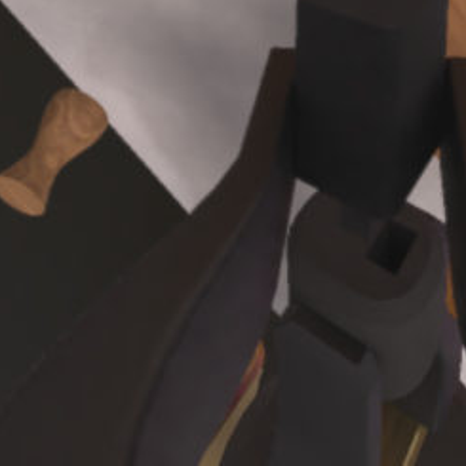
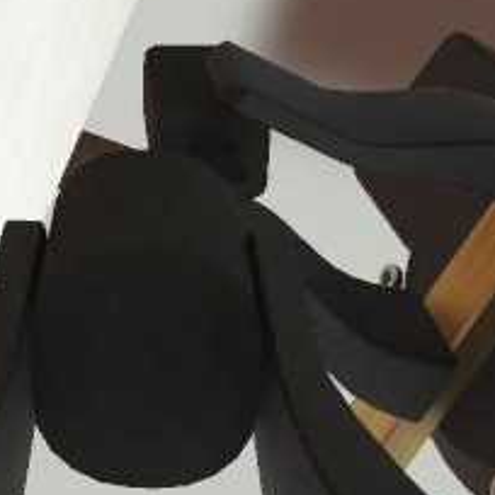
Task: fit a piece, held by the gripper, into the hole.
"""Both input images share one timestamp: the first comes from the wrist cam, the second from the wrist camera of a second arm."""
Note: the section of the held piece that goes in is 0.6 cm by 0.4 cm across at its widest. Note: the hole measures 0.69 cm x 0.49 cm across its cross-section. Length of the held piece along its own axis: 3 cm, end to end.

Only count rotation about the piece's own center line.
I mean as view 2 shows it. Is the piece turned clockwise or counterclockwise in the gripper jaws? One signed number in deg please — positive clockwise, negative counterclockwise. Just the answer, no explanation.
-28
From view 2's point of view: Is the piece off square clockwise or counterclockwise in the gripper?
counterclockwise
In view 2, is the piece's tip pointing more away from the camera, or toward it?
toward
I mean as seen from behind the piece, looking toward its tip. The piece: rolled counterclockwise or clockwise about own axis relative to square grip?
clockwise
